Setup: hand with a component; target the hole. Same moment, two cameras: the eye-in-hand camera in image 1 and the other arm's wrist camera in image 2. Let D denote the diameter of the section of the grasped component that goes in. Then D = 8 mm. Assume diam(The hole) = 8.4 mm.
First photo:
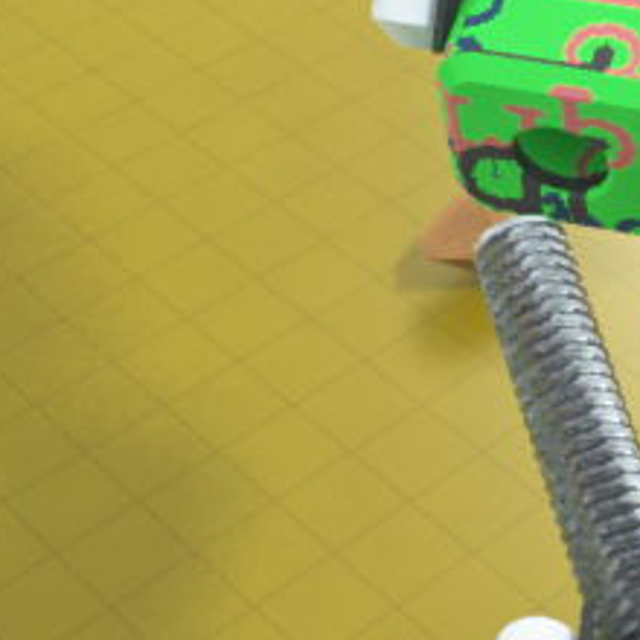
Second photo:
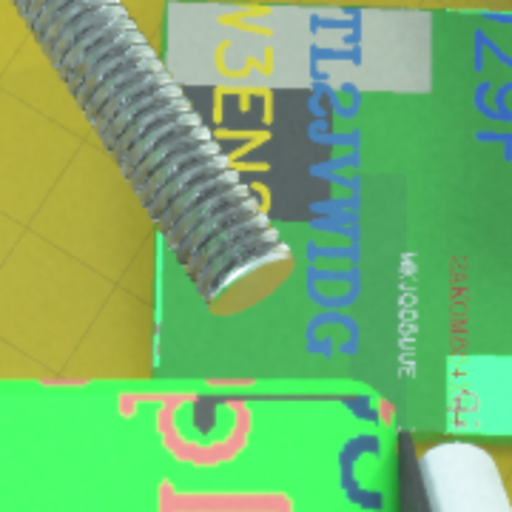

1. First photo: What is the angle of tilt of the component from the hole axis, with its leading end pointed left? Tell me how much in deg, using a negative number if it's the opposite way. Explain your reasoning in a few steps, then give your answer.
Leading end at [518, 243]
30 mm back along its center line: [626, 566]
If it were straight, that would be at [411, 572]
The difference has a component of 202.1 px right
At about 13.77 px/mm, that's 202.1 / 13.77 = 14.7 mm
Its back end leans asin(14.7 / 30) = 29° that way, so its leading end points left
=> 29

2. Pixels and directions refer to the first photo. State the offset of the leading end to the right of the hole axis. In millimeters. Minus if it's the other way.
-1.2

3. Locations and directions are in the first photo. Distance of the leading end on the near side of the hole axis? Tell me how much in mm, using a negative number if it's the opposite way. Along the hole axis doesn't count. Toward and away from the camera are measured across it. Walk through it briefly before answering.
The first photo: leading end at [518, 243], hole at [558, 164]
The second photo: leading end at [254, 287], hole at [247, 418]
Let g be the gap along the axis, d the offset away from the first photo's camera, and s the offset to the right in the first photo
s ≈ -1.2 mm
In the first photo it looks 7.0 mm out along the axis: 0.8 g + 0.6 d = 7.0
In the second photo it looks 10.1 mm out along the axis: 0.95 g - 0.31 d - 0.07 s = 10.1
Solving: g = 10.0 mm, d = -1.7 mm
=> 1.7
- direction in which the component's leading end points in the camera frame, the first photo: [-0.30, -0.84, 0.45]
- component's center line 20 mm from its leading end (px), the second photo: [125, 91]
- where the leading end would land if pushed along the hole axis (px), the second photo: [257, 410]
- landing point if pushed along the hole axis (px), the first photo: [549, 148]
